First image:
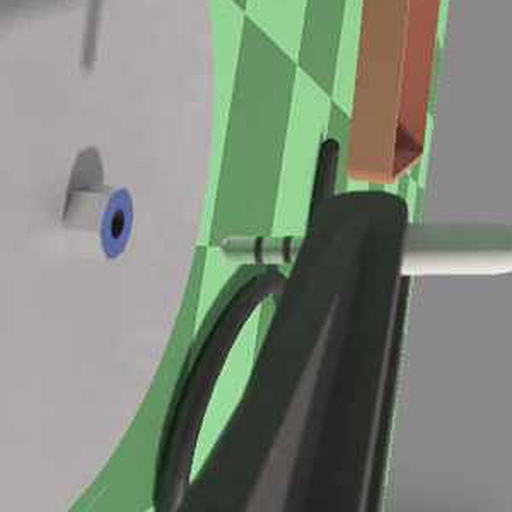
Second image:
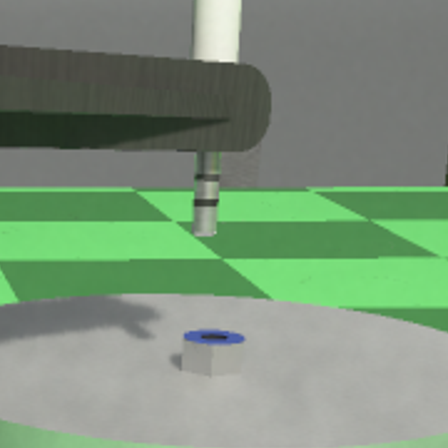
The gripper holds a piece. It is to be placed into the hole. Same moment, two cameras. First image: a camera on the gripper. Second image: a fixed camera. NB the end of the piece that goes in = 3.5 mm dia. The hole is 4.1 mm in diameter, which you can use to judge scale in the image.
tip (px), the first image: (223, 250)
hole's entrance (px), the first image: (117, 223)
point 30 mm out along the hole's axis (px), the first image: (345, 250)
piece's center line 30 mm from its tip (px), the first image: (460, 248)
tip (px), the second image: (203, 236)
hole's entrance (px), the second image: (213, 337)
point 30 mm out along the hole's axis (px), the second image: (229, 128)
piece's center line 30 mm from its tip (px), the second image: (216, 15)
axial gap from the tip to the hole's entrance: 15 mm
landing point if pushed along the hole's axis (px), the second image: (196, 340)
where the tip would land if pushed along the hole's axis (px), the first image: (105, 236)
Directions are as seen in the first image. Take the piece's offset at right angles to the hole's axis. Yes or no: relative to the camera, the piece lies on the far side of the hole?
No
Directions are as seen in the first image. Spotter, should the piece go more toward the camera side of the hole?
No
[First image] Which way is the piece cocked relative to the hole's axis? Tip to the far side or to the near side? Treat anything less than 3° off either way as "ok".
ok
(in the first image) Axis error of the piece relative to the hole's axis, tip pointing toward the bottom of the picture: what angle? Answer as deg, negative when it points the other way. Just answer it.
7
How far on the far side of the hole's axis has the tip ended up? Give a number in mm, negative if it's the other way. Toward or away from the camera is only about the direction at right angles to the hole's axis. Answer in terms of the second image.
-2
